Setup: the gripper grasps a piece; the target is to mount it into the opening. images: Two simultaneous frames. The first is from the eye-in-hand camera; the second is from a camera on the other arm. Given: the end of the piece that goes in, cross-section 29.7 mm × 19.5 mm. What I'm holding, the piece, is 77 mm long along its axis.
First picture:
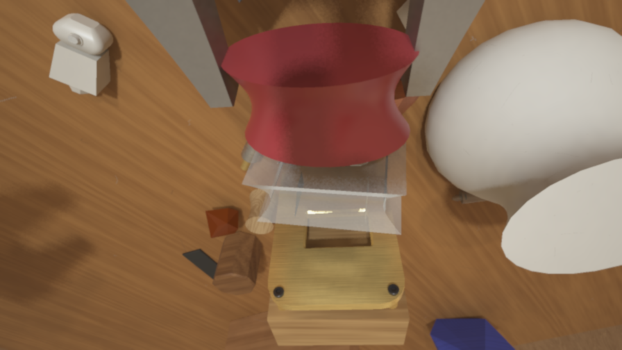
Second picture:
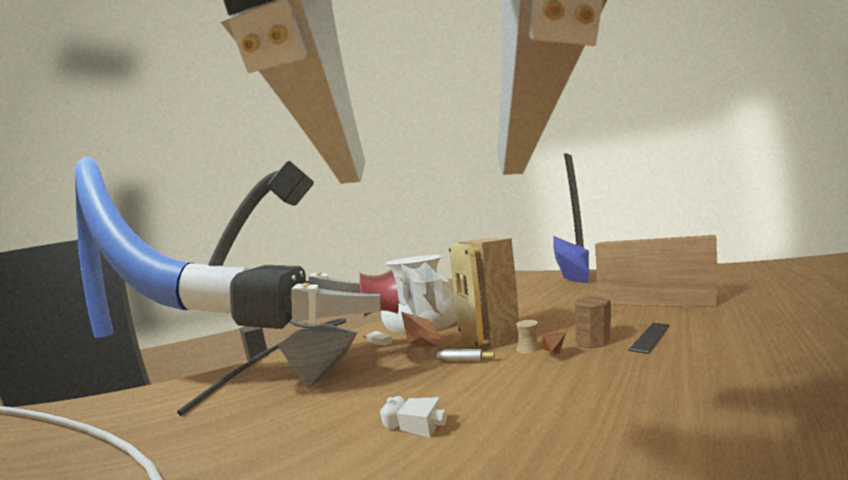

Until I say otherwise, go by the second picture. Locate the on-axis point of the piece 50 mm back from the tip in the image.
(391, 291)

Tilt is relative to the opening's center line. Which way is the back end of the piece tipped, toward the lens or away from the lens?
Toward the lens

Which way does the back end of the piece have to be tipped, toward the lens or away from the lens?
Away from the lens

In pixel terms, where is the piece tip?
(445, 285)

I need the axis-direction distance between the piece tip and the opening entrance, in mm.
16.0 mm

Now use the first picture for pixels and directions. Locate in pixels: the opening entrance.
(337, 227)

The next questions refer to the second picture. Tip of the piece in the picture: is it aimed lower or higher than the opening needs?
lower

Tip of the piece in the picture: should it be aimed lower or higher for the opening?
higher

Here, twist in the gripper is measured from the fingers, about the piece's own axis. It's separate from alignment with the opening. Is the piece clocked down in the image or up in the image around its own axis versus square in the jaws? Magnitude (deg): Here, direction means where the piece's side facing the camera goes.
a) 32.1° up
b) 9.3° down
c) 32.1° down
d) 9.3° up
b

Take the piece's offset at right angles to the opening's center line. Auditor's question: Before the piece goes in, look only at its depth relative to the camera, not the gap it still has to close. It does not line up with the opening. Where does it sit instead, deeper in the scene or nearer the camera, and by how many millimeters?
Nearer the camera, 1.5 mm

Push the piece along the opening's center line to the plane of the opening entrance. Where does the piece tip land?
(461, 282)

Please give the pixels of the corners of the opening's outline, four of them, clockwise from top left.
(455, 272), (466, 276), (468, 299), (457, 293)

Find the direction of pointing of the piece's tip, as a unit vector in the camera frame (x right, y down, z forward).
[0.97, -0.07, 0.23]

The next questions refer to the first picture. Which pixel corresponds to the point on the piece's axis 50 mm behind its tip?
(323, 123)

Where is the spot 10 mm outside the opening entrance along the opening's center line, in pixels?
(336, 214)

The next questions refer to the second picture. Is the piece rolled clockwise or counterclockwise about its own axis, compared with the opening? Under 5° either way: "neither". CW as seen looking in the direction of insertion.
Clockwise

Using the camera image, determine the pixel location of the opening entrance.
(461, 285)

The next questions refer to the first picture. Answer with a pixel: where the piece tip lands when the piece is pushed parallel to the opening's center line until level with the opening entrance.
(335, 232)

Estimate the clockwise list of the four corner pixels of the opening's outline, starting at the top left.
(306, 212), (367, 209), (371, 244), (304, 246)

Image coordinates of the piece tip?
(333, 210)

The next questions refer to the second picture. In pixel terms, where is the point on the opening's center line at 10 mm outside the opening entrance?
(451, 287)

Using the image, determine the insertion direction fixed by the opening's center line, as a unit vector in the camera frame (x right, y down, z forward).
[0.97, -0.13, 0.21]

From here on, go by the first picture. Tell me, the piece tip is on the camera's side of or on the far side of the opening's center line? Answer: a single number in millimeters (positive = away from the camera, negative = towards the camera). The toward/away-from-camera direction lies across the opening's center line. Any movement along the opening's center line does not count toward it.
-2.6

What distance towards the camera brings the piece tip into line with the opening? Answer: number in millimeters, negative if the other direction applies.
-2.6

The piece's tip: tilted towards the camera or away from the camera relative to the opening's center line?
Away

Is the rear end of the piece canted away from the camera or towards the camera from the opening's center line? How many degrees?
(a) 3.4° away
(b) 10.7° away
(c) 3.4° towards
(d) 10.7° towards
c
